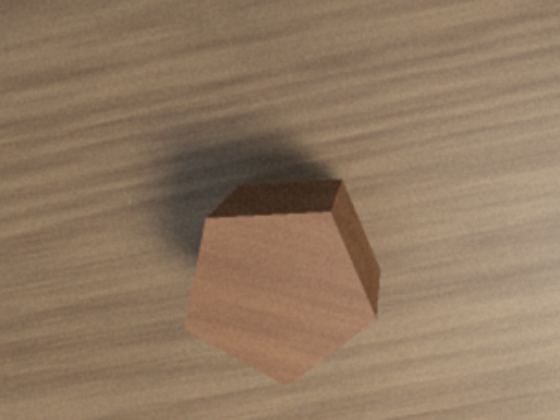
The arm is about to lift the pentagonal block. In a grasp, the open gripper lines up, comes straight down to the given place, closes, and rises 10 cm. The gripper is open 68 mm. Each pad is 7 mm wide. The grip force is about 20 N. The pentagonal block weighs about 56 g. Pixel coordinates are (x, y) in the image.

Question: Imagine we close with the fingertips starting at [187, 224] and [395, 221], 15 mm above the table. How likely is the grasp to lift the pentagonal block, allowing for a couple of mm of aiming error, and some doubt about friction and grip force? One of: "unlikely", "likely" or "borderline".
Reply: likely
